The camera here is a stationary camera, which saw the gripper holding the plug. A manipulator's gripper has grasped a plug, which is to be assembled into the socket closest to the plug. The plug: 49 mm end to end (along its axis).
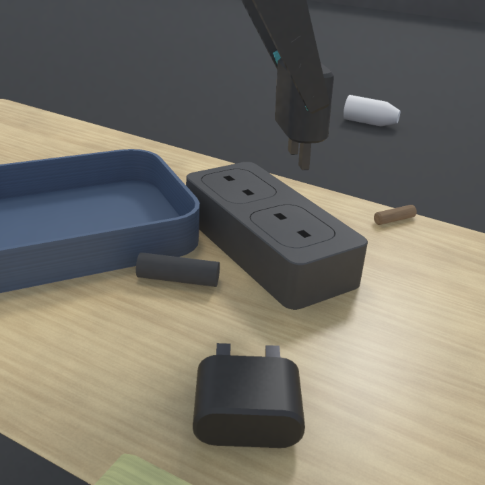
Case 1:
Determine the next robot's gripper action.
Swing the plug's tail end 2.0° right and 2.3° toward the camera, pivoting on its tip. Twist it 22.0° counterclockwise, as seen from its tail end. Shift the plug 0.9 mm toward the camera. Then slide it straight in.

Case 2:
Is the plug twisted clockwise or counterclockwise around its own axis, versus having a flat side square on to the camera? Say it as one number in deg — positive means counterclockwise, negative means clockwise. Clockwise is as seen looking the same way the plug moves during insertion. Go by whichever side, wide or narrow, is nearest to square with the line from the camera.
16.4

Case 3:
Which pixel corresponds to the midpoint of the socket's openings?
[291, 224]

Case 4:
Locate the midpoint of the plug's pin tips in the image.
[298, 160]

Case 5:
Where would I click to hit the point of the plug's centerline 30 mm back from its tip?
[302, 103]

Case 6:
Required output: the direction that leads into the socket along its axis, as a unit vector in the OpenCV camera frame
[-0.06, 0.86, 0.51]

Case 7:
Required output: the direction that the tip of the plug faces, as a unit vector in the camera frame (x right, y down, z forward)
[-0.03, 0.88, 0.47]

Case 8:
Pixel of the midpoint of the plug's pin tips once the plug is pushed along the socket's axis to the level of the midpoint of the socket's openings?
[291, 224]
